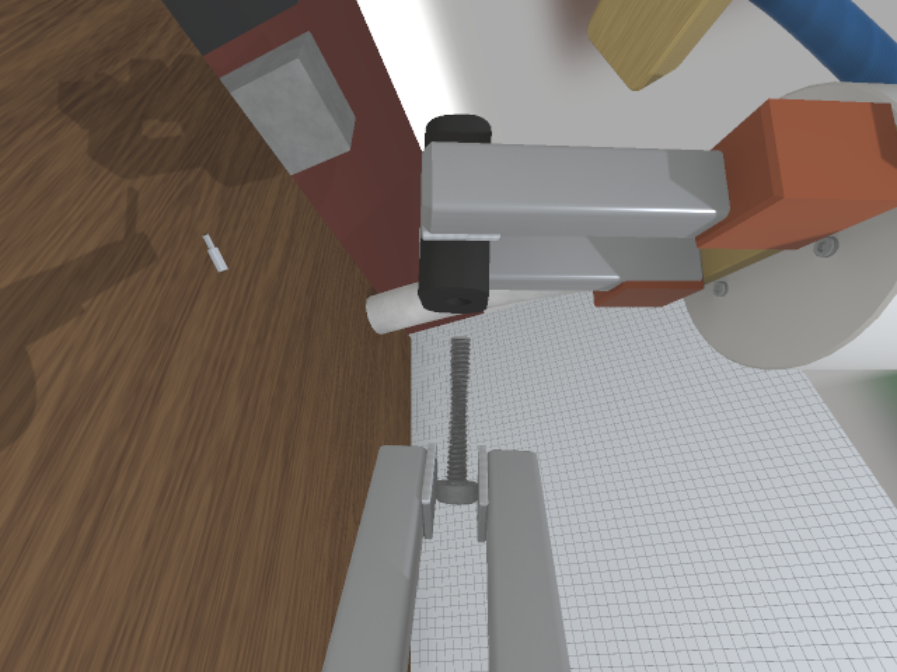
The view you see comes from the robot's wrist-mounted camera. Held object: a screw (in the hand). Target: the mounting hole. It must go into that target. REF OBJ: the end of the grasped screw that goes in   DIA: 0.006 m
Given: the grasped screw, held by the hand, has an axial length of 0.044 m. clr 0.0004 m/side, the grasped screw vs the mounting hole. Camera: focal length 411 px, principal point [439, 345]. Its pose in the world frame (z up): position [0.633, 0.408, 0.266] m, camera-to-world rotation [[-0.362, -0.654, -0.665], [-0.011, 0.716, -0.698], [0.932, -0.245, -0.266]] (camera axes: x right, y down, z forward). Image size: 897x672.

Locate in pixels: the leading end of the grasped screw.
[460, 338]

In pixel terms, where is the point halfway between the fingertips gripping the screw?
[457, 462]

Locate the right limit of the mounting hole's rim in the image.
[471, 302]

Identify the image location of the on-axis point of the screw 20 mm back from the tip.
[458, 409]

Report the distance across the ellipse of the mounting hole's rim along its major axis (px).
26

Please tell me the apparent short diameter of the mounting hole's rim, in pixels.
7

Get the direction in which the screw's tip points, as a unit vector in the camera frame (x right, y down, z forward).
[0.03, -0.99, 0.16]

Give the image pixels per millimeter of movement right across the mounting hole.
3.8

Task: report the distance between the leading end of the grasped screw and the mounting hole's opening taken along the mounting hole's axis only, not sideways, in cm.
0.77

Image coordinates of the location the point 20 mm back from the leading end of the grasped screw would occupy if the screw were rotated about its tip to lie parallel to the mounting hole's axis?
[458, 409]

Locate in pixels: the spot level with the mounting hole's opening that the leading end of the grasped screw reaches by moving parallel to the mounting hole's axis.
[461, 312]

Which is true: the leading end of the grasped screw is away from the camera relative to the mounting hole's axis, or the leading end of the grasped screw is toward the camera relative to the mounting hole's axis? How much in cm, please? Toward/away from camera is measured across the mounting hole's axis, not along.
1.10 cm away

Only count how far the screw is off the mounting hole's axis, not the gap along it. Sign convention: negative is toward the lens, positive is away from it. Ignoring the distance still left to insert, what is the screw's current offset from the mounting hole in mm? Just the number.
11.0

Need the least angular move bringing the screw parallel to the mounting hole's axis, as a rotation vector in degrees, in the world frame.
[0, 0, 0]

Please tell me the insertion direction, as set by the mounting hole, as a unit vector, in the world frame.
[0.53, -0.82, 0.23]

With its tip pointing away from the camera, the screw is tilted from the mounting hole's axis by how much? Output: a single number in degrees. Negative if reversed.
0

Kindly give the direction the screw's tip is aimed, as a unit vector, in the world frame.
[0.53, -0.82, 0.23]

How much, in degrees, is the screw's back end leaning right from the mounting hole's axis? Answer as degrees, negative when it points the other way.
0
